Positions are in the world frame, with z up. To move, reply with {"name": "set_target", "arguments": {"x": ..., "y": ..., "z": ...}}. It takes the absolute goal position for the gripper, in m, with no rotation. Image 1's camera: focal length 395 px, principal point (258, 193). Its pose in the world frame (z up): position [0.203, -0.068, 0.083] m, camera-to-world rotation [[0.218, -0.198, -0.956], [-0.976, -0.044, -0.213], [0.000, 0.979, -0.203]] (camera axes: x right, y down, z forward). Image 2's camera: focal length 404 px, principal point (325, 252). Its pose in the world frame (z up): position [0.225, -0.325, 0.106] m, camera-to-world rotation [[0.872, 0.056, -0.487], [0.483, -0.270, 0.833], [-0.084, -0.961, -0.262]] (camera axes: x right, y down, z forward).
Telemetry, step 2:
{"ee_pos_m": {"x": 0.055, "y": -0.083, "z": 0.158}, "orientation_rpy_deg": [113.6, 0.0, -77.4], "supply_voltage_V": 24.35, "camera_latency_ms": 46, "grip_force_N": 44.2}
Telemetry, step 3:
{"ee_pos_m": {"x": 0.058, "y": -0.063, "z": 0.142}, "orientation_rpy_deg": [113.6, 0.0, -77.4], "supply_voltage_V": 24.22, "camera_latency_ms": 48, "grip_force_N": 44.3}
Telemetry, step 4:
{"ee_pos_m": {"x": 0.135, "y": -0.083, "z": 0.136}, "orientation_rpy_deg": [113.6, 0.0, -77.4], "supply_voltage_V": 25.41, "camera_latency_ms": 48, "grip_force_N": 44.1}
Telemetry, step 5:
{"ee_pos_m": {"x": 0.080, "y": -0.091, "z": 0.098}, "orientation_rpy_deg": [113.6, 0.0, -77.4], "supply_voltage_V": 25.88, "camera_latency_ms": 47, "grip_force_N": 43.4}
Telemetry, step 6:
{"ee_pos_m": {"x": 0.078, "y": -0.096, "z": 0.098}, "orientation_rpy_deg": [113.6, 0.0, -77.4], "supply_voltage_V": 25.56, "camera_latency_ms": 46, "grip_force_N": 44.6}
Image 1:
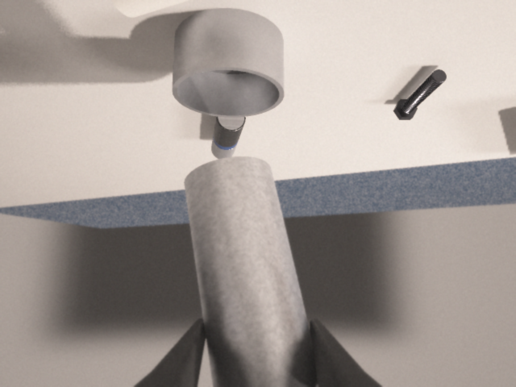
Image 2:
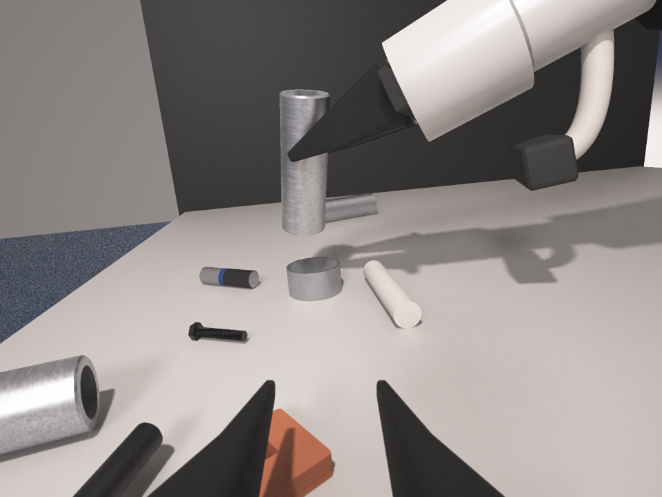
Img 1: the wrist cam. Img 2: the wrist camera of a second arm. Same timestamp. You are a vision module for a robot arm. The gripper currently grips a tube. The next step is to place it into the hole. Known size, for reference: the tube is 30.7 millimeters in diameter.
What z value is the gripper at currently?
0.098 m
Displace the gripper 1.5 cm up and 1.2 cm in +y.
{"name": "set_target", "arguments": {"x": 0.078, "y": -0.084, "z": 0.113}}
